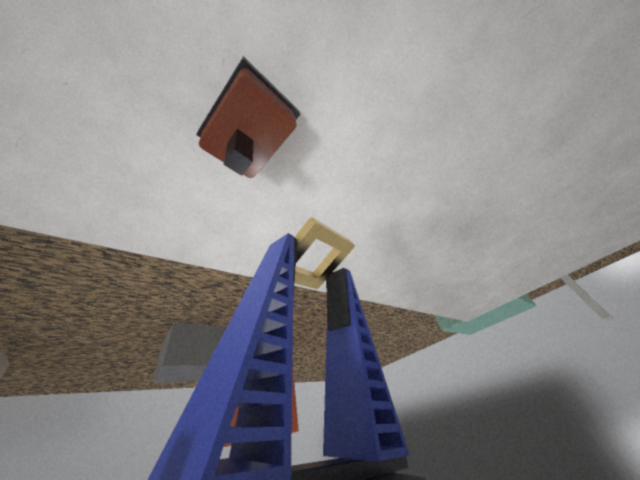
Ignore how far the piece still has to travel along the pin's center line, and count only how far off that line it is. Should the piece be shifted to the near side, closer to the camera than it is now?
Yes
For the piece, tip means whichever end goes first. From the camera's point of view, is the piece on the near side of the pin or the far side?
The far side.
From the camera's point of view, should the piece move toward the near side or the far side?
Toward the near side.
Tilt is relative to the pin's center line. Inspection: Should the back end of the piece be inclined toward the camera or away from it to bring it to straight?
The back end should be inclined 9° away from the camera.
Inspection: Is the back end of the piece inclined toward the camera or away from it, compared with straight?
The back end is inclined 9° toward the camera.
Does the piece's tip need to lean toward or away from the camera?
It needs to lean toward the camera.
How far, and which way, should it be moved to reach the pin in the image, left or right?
41.9 mm left
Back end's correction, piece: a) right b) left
b
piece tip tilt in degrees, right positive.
-17
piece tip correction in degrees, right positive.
17
